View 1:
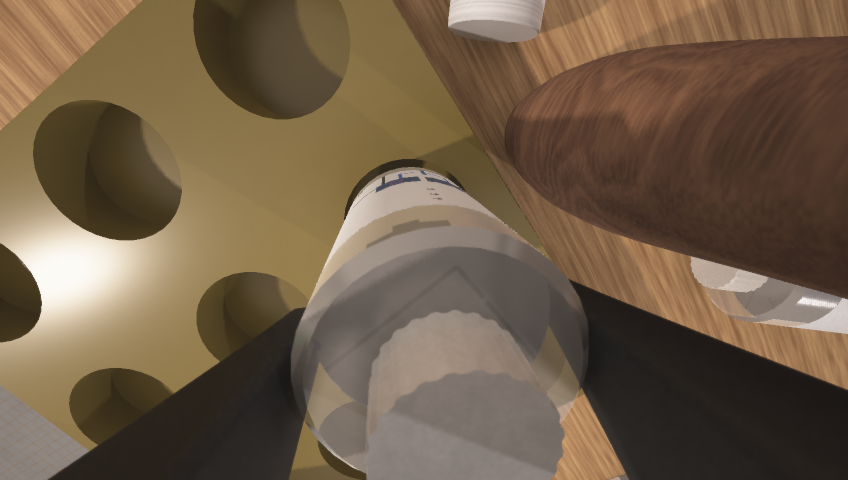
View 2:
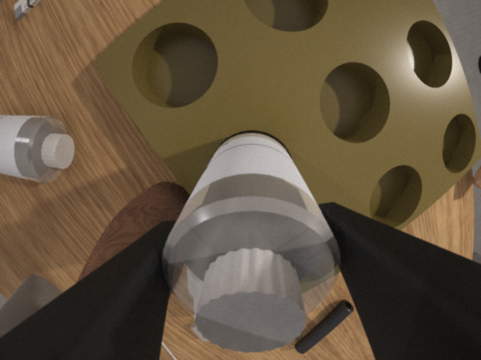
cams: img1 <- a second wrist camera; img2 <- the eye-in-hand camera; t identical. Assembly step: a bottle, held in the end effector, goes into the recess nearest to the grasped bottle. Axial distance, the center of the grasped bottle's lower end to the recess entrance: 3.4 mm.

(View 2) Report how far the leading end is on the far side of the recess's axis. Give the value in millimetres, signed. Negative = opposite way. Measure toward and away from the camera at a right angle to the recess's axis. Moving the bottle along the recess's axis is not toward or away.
-0.8
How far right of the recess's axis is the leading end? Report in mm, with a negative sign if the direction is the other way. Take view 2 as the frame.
-0.3
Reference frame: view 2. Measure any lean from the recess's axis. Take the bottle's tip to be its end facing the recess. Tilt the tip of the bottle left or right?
Left
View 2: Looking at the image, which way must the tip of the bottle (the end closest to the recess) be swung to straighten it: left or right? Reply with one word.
left
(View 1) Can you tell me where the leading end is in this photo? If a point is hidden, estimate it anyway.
[410, 230]
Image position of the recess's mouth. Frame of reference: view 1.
[409, 224]
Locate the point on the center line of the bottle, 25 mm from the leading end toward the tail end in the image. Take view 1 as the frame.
[416, 254]
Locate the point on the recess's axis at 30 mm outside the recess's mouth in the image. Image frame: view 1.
[409, 256]
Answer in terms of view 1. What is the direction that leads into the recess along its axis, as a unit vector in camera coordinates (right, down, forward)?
[-0.04, -0.32, 0.95]
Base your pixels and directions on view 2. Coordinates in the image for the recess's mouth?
[251, 172]
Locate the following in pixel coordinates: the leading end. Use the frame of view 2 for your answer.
[251, 173]
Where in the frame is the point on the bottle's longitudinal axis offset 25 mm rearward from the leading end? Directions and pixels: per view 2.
[251, 193]
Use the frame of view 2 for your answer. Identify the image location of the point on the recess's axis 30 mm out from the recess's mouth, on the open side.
[256, 194]
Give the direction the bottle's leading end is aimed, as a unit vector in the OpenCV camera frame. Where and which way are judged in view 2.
[0.03, -0.34, 0.94]
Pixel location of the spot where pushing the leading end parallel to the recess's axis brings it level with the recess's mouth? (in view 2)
[250, 171]
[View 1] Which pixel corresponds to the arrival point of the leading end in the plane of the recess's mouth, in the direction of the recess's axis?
[410, 227]
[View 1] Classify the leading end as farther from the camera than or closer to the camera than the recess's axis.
Farther
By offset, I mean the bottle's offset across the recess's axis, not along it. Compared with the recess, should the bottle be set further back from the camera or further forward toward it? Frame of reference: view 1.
Further forward
